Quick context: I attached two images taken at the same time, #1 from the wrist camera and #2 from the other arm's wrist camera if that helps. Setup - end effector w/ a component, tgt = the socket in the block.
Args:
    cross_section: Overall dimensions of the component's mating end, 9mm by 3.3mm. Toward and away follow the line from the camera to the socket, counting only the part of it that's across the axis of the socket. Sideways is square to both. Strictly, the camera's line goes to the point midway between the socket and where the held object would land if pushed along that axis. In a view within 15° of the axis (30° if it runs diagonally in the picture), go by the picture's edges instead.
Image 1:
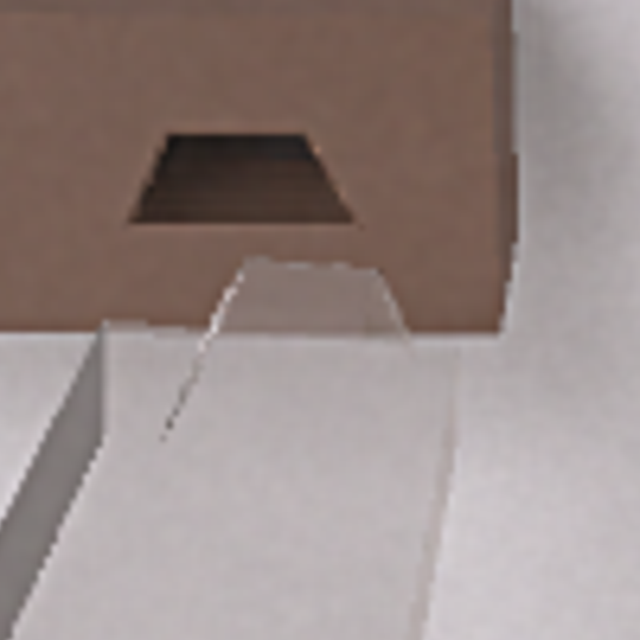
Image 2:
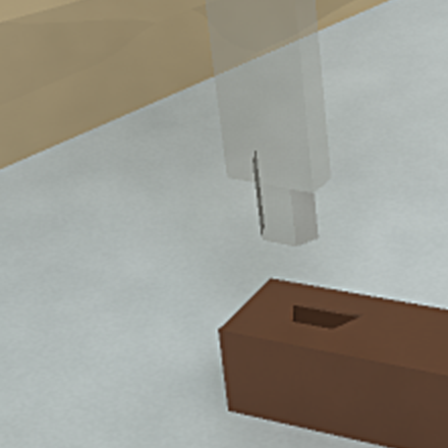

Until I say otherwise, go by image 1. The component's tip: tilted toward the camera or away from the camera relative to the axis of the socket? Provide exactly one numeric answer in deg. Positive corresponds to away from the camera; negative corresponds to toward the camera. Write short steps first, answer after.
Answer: If it were straight, the component would be seen about 25° from end-on
It's seen about 24° from end-on
Its rear end leans 25 - 24 = 1° toward the camera, so its tip points away from the camera
Answer: +1
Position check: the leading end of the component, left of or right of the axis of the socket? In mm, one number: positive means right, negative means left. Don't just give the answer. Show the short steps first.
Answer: Tip at [312, 298], socket at [239, 182]
Gap along the axis ≈ 11.2 mm
Pushed straight in, it lands at [346, 205]
Its miss has a component of 107.3 px right
Scale that way ≈ 21.57 px/mm
Offset = 107.3 / 21.57 = 5.0 mm
Answer: +5.0
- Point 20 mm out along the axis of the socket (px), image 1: [155, 358]
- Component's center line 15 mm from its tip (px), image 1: [261, 454]
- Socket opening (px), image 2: [319, 316]
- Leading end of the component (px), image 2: [285, 238]
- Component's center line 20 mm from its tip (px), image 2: [271, 106]
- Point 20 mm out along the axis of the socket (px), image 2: [308, 189]
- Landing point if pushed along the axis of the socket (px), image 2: [291, 307]
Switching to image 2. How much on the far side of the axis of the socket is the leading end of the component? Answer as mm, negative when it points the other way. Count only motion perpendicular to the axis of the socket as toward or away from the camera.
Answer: +3.4
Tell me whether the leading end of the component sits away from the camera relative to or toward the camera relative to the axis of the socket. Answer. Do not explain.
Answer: Away
